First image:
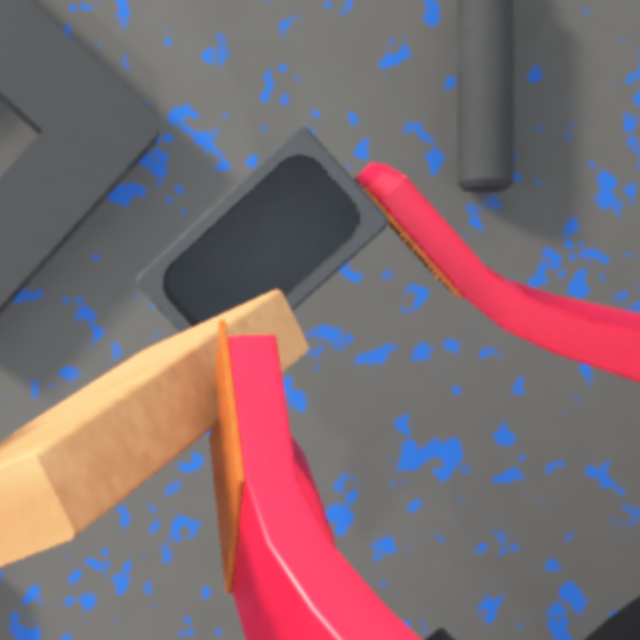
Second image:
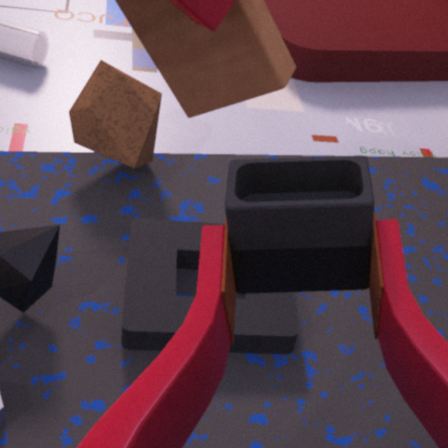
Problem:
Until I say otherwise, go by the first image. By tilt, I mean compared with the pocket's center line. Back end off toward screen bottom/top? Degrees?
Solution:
Toward screen bottom, 11.7°
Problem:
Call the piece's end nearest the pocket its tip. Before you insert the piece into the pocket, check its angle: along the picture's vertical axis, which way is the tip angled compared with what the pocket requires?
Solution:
Up
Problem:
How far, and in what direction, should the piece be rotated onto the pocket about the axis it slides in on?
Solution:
15.9 degrees counterclockwise
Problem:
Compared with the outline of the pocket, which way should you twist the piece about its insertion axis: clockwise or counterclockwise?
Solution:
Twist it counterclockwise.
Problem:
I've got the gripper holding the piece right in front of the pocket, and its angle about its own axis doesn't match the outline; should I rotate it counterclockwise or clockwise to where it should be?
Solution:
Rotate it 15.9° counterclockwise.
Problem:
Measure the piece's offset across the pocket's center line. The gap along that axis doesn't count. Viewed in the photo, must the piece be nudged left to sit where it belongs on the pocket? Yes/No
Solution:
No
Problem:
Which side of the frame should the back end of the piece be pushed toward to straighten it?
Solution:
Right
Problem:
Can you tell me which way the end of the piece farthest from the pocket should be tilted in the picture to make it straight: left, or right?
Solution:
Right
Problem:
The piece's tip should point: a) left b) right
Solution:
a
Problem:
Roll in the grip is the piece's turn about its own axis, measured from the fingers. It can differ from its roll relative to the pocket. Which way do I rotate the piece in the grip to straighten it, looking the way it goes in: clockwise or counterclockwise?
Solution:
clockwise
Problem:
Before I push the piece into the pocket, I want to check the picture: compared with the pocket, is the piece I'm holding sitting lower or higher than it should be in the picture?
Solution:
lower
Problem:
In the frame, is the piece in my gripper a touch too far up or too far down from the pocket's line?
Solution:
down
